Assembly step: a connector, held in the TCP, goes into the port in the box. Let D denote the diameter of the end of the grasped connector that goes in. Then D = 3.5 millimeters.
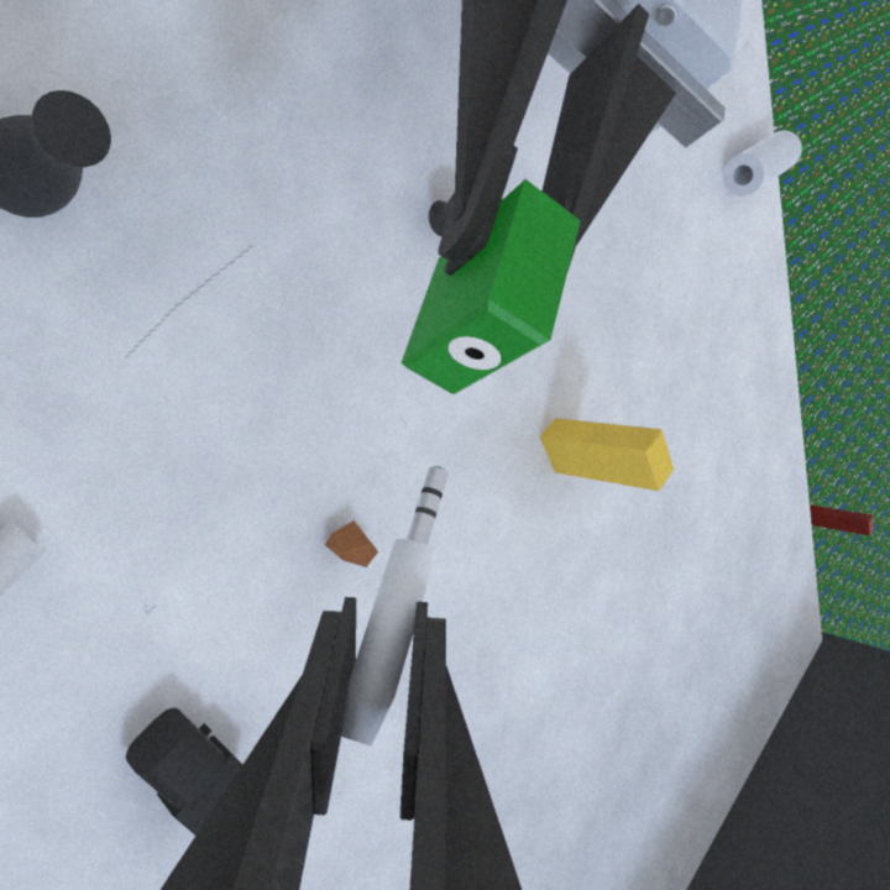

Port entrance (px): (474, 353)
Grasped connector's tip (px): (439, 469)
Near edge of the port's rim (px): (476, 348)
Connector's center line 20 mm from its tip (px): (404, 583)
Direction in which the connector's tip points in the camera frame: [0.27, -0.87, 0.42]
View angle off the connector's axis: 67°
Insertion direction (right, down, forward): [0.27, -0.87, 0.42]
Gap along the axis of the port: 2.37 cm
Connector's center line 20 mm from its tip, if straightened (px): (404, 583)
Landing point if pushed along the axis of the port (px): (474, 353)
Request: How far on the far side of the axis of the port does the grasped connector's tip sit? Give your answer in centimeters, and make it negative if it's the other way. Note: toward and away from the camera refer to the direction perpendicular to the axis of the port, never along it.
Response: 0.00
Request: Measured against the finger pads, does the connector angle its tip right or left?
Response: Right
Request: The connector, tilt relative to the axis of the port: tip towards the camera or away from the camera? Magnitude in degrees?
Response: 0°
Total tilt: 0°
